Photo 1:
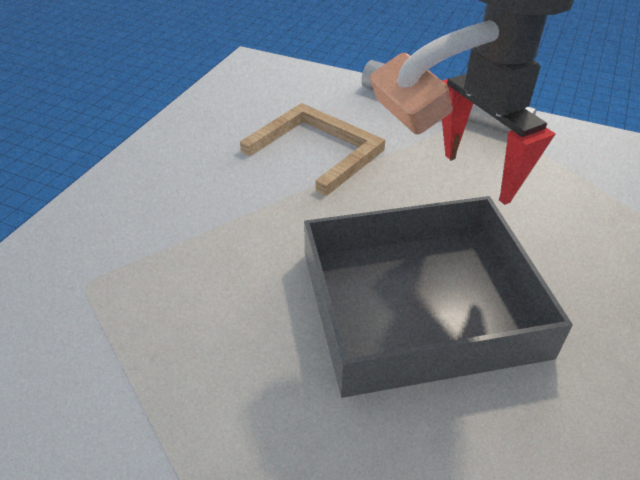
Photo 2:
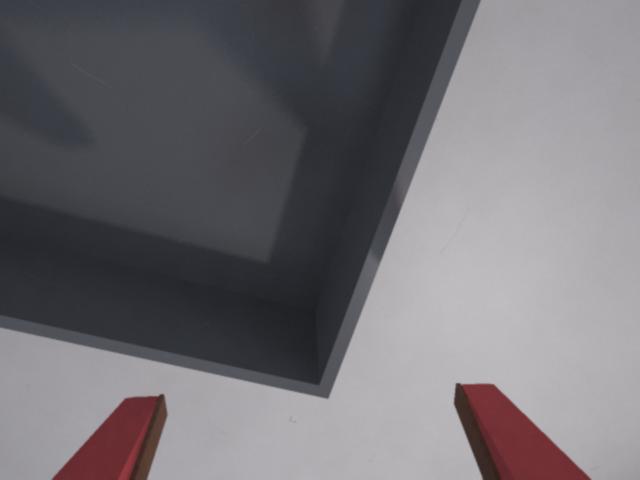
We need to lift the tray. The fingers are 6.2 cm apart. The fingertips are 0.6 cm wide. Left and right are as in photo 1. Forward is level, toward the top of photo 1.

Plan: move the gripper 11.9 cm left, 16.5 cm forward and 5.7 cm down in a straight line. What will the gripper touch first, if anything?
Nothing
